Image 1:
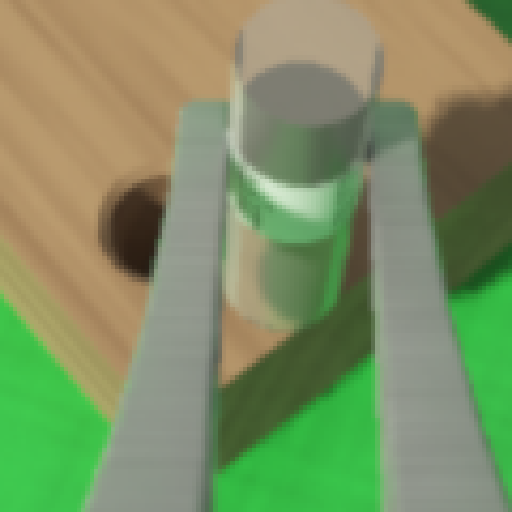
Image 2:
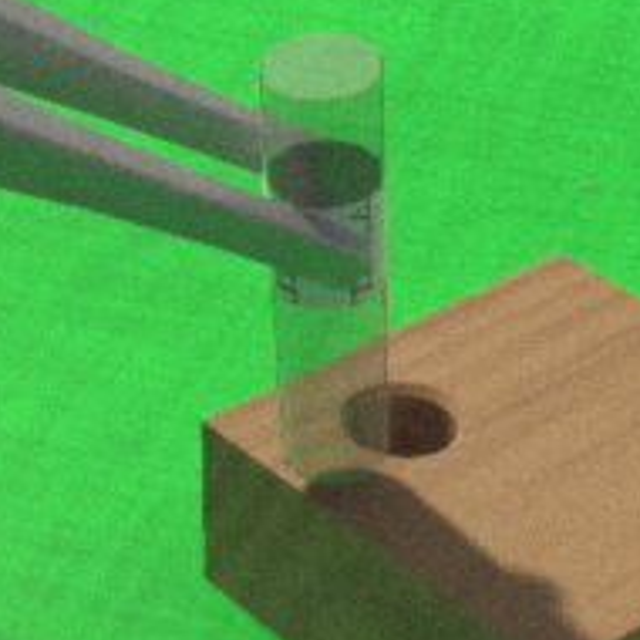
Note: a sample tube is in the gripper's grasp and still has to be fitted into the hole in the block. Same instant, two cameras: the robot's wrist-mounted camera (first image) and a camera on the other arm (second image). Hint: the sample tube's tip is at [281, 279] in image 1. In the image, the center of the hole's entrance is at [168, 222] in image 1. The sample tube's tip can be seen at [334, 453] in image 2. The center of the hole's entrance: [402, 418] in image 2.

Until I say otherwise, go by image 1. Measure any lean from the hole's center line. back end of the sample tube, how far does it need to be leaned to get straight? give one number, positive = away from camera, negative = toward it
+3°
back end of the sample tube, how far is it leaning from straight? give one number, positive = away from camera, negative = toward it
-3°
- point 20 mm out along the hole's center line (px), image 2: [411, 275]
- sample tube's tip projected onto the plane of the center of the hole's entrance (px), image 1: [281, 294]
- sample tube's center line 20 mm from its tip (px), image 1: [291, 202]
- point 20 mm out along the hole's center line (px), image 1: [156, 134]
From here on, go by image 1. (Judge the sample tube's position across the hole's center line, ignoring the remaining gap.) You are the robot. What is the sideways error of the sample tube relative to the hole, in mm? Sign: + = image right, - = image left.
+12 mm
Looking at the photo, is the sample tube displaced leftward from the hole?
No
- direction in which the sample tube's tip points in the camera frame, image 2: [0.03, 0.66, 0.75]
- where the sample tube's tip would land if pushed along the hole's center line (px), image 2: [333, 480]
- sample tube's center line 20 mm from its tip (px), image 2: [329, 310]
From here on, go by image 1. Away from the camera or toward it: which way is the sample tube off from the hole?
toward
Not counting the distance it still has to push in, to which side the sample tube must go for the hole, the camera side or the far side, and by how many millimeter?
To the far side, 10 mm.
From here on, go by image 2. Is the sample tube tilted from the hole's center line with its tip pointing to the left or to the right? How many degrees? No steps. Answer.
3° right
